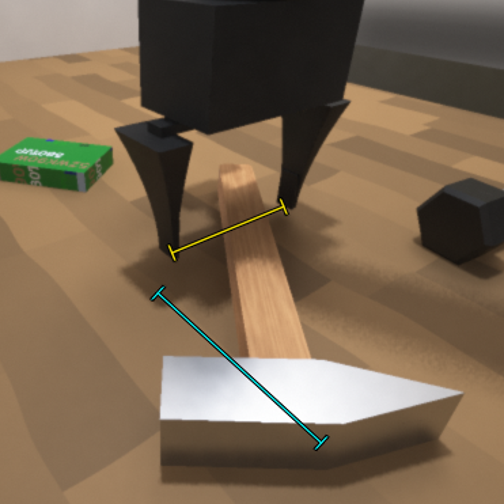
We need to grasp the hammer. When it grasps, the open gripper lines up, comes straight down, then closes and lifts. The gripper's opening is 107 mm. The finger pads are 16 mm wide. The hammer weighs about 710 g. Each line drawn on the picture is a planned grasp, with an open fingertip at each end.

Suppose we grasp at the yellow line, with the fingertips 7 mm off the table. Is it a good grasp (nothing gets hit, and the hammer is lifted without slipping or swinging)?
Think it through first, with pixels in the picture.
Open fingertips: (171, 252) and (283, 206)
Way in: clear.
The fingers overlap it by 15 mm from their tips.
Width at the pads: 43 mm
Once gripped, the pads press on it about 30° from head-on.
Weight: about 710 g
Center of mass: (272, 385), 148 mm horizontally from the middle of where it's gripped
That's more twist than the pads can resist.
Answer: No
